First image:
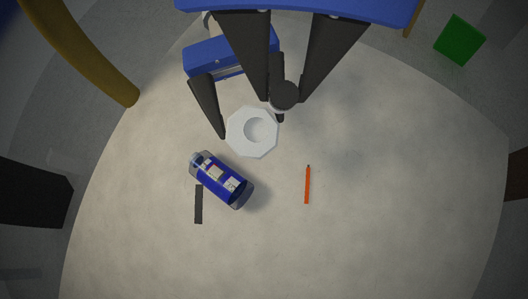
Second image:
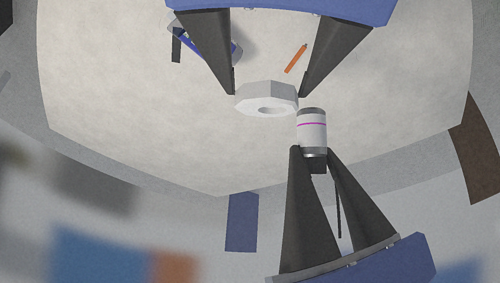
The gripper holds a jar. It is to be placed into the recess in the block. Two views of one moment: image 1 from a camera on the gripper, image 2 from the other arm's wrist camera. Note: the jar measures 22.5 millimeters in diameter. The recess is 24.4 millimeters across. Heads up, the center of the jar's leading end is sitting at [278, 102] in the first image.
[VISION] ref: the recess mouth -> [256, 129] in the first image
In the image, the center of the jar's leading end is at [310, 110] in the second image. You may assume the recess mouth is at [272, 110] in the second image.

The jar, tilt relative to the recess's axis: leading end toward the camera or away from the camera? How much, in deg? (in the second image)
0°
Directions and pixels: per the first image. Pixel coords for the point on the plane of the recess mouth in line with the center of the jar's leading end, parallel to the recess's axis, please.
[278, 102]
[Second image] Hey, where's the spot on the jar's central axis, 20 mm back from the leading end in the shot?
[312, 136]
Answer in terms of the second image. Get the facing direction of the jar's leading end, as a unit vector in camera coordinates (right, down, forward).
[0.01, -0.99, 0.12]
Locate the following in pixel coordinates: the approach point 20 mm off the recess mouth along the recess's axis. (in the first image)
[255, 129]
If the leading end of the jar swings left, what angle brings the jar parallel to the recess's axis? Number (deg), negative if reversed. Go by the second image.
-1
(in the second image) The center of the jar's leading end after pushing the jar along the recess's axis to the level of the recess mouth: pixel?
[310, 105]
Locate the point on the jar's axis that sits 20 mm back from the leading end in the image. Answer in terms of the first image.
[281, 99]
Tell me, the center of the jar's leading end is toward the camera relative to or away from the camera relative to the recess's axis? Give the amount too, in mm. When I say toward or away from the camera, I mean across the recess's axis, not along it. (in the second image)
12.3 mm toward
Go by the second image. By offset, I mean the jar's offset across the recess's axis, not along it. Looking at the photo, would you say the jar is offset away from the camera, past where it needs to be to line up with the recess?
No
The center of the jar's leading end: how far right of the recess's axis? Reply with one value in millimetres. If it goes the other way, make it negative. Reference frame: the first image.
21.4
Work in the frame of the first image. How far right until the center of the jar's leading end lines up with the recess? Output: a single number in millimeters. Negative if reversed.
-21.4
